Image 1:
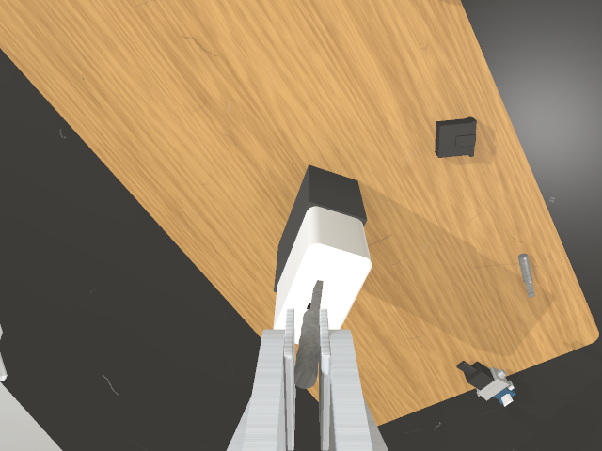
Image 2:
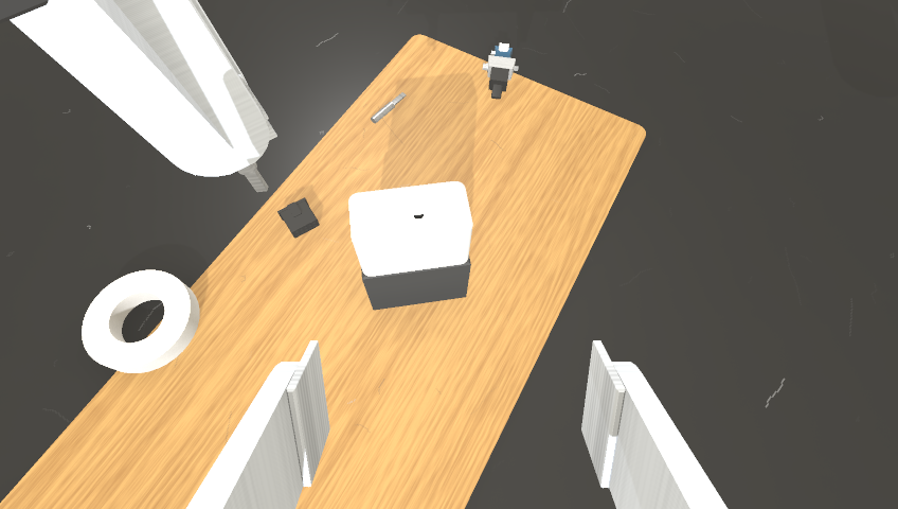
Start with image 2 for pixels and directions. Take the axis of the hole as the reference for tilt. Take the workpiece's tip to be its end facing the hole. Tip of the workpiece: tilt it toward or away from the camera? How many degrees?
Toward, 6.2°
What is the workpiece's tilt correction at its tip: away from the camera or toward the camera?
The tip needs 6.2° toward the camera.
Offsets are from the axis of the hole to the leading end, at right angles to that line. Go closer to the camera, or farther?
Farther.
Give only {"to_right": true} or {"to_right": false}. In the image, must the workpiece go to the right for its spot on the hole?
{"to_right": true}
